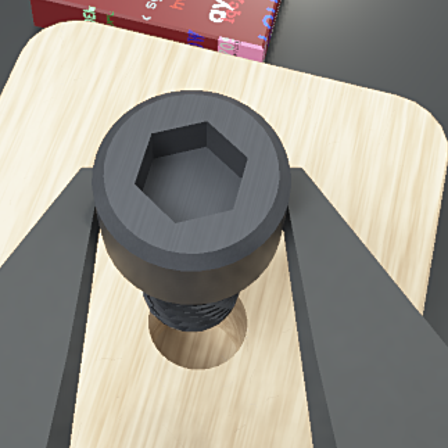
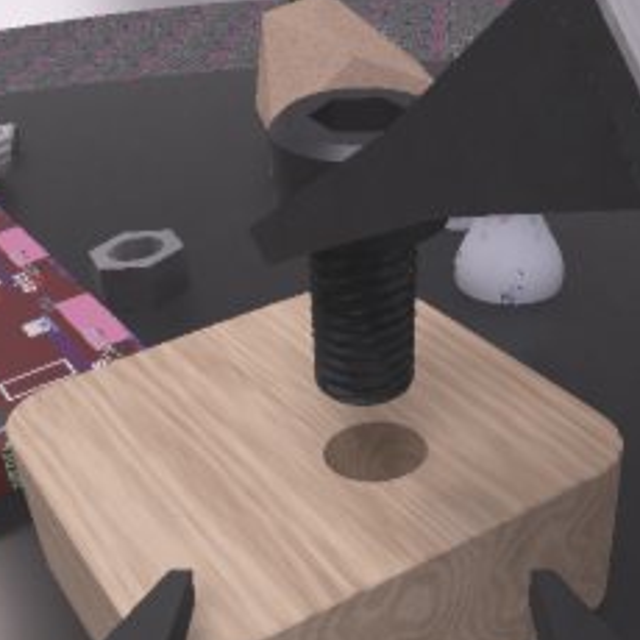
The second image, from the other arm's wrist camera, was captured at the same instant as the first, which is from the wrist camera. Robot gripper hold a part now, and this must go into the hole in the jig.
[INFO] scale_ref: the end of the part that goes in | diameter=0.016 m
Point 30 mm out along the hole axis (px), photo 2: (365, 287)
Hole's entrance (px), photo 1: (197, 321)
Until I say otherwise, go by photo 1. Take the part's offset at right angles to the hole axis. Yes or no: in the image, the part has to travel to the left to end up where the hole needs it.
No
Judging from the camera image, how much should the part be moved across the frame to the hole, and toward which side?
2 mm toward the right
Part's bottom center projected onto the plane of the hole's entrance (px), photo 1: (188, 321)
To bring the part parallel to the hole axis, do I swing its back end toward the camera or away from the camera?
Away
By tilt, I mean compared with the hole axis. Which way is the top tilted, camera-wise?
Toward the camera.
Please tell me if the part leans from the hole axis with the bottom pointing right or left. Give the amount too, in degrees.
Right, 1°
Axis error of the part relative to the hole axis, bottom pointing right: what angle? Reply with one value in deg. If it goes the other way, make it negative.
1
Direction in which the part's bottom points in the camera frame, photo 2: [0.01, 0.71, 0.70]
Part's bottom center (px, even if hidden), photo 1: (191, 286)
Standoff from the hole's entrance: 15 mm
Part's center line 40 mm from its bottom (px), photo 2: (361, 139)
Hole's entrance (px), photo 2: (375, 450)
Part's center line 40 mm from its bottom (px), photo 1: (191, 183)
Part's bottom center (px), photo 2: (364, 377)
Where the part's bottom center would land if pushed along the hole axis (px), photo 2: (369, 455)
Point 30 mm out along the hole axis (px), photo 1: (205, 245)
